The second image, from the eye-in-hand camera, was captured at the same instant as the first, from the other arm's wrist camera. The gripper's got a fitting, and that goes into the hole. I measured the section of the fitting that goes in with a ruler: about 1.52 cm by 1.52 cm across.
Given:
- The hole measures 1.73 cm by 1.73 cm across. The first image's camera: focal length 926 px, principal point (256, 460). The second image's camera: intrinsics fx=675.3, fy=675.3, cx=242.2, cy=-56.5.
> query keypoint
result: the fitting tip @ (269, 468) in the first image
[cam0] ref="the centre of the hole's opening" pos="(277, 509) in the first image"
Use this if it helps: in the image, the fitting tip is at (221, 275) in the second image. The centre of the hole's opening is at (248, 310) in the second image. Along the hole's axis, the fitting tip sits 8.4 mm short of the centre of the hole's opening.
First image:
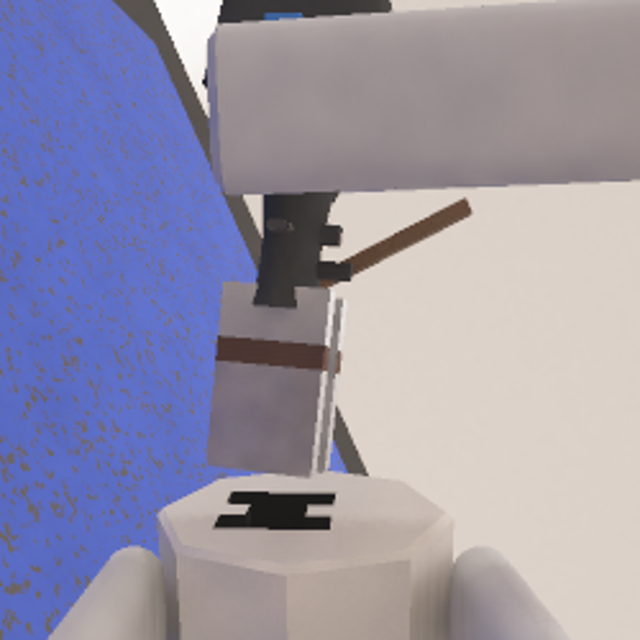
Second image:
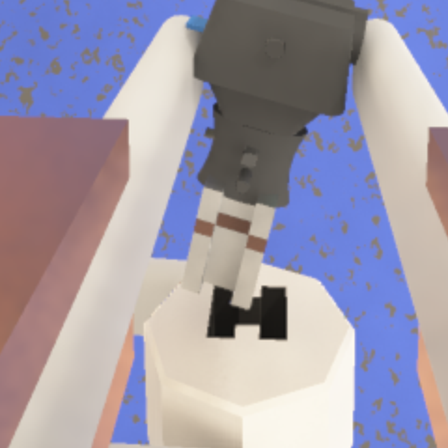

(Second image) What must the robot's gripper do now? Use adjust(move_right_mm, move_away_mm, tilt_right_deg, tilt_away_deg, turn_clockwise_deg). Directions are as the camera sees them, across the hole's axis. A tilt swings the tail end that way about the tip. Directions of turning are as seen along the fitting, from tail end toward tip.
adjust(5.9, -0.7, -12, 7, -6)
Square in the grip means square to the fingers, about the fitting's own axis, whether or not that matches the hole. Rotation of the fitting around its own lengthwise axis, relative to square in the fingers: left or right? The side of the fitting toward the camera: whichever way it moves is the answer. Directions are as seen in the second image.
left
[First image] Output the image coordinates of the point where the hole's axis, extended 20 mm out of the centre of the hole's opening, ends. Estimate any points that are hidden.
(274, 383)
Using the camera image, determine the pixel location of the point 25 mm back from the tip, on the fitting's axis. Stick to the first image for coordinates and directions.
(287, 298)
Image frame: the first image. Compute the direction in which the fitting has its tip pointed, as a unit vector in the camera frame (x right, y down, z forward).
[-0.10, 0.99, 0.08]
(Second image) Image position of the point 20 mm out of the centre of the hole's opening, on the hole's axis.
(248, 228)
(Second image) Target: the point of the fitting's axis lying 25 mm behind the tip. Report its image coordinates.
(244, 180)
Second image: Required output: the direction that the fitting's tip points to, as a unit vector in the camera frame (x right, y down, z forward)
[-0.21, 0.94, 0.27]
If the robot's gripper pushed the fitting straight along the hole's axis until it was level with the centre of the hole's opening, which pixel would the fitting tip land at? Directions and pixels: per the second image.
(222, 309)
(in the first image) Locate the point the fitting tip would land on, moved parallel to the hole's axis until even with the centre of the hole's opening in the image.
(271, 522)
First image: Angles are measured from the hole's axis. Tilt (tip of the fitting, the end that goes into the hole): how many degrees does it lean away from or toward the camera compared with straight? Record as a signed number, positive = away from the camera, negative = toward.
-12°
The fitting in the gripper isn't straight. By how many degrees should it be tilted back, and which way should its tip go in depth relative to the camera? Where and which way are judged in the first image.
12°, tip away from the camera
